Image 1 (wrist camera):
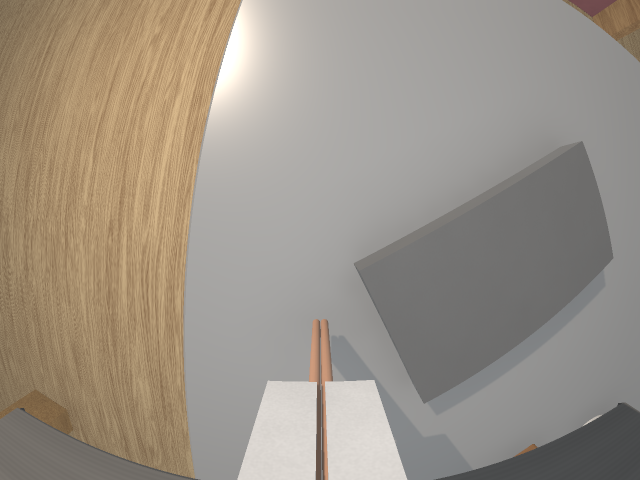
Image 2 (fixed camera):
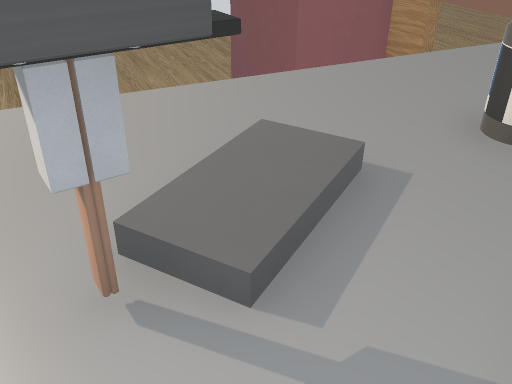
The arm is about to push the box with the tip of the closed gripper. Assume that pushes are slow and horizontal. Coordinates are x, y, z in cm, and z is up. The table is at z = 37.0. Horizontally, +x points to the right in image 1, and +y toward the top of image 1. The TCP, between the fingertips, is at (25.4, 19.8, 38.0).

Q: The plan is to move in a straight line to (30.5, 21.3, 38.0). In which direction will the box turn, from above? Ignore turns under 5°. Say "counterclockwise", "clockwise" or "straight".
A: straight

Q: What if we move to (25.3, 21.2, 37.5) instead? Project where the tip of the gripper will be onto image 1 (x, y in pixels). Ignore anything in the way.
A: (319, 302)
